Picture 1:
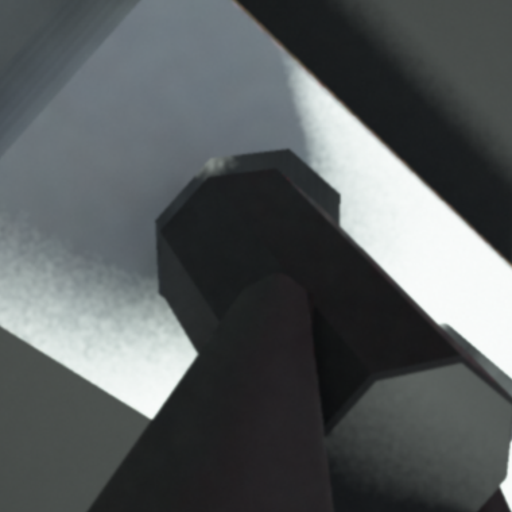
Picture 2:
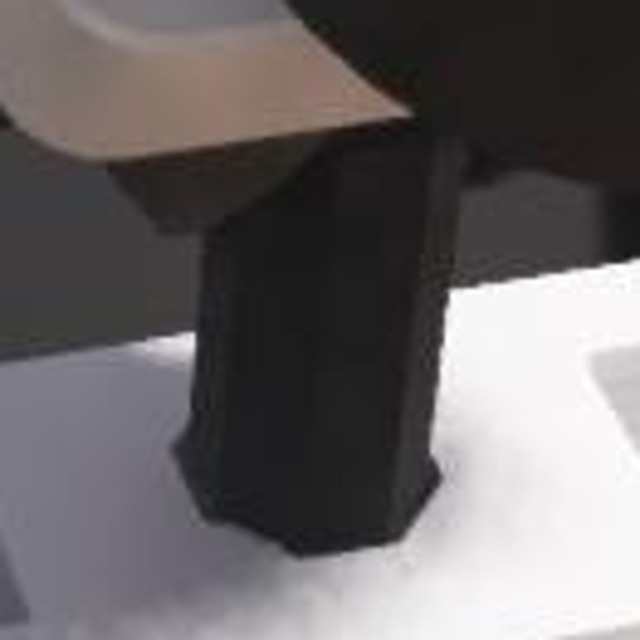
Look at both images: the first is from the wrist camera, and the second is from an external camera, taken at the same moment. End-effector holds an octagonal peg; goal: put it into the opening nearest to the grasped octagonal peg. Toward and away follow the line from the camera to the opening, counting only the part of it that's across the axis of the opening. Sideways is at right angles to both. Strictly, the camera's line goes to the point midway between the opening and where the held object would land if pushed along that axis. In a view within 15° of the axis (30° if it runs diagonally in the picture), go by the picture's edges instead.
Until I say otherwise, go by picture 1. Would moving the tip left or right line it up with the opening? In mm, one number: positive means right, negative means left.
1.5
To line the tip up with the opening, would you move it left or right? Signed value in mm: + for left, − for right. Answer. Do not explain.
-1.5
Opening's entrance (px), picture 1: (251, 243)
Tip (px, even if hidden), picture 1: (242, 249)
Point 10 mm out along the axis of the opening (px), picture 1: (275, 273)
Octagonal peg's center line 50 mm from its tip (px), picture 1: (394, 443)
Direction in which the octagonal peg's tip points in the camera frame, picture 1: [-0.41, -0.39, 0.83]
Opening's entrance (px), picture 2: (306, 463)
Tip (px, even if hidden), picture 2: (305, 471)
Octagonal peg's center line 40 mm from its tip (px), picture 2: (334, 182)
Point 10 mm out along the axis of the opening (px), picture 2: (313, 394)
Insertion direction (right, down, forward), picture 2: [0.01, 0.82, 0.57]
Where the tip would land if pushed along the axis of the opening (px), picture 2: (305, 473)
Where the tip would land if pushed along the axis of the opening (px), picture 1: (241, 248)
